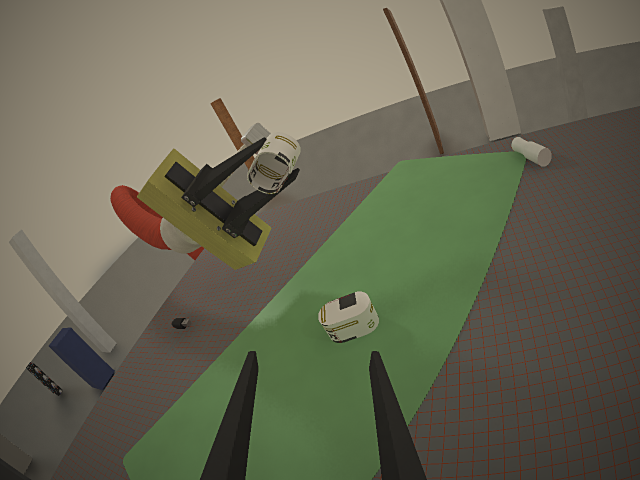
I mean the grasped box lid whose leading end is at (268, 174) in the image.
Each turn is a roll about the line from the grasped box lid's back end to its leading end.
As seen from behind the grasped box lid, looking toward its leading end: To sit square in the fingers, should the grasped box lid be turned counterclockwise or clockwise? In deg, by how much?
counterclockwise, 18 degrees
